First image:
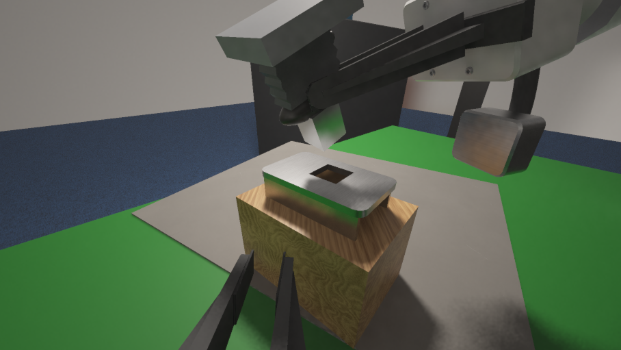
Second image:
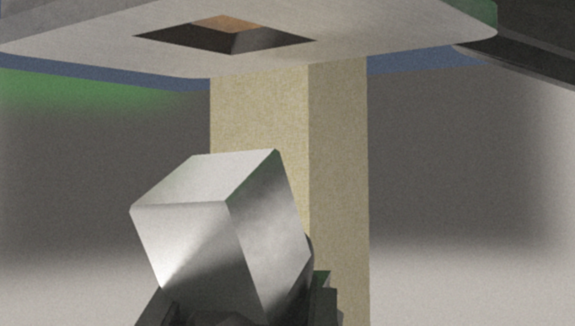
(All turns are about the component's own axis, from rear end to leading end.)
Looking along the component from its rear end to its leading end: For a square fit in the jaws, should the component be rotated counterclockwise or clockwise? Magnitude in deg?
18.6° clockwise
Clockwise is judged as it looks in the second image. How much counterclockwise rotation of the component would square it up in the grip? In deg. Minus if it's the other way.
+18.6
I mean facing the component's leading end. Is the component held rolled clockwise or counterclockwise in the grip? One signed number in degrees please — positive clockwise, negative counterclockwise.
+18.6
